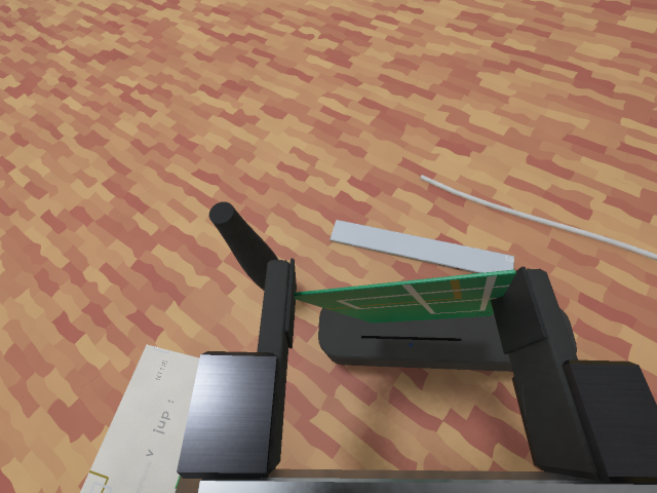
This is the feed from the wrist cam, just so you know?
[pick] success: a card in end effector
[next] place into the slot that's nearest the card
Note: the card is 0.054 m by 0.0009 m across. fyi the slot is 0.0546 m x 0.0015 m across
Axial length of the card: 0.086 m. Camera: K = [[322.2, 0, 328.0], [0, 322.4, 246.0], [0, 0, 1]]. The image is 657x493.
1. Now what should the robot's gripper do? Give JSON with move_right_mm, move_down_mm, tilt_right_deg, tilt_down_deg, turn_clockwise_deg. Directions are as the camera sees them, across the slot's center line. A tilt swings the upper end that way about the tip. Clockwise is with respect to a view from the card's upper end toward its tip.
{"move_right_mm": -4.6, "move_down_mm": 3.1, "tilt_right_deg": 16, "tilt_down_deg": -7, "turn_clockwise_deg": 2}
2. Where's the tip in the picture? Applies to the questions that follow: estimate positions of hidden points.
[428, 318]
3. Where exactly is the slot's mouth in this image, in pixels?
[410, 338]
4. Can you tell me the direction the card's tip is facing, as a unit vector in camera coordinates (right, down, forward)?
[0.39, 0.29, 0.88]
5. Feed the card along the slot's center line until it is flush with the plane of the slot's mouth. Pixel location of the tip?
[418, 332]
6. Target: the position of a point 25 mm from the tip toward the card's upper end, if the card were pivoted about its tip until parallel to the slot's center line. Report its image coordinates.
[438, 304]
